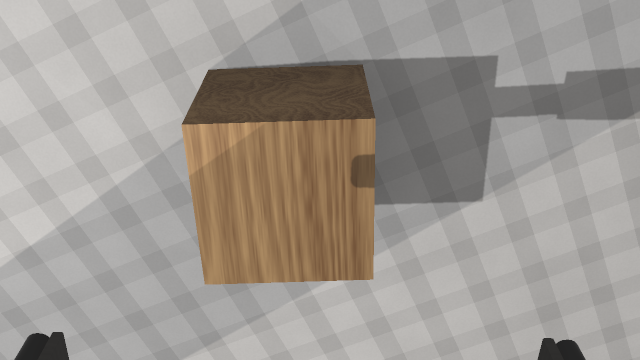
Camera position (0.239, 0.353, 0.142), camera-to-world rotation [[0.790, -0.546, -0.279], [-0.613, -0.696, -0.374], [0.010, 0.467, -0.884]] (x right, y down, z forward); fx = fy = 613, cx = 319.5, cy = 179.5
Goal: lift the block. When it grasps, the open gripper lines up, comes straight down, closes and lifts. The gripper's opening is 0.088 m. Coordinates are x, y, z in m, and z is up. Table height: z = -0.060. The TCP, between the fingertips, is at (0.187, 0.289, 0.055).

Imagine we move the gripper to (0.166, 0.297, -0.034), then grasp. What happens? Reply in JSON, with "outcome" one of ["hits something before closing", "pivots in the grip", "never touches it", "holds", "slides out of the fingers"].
{"outcome": "holds"}

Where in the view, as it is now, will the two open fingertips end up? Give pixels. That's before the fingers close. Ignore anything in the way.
(105, 167) and (379, 172)

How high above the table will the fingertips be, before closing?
0.026 m
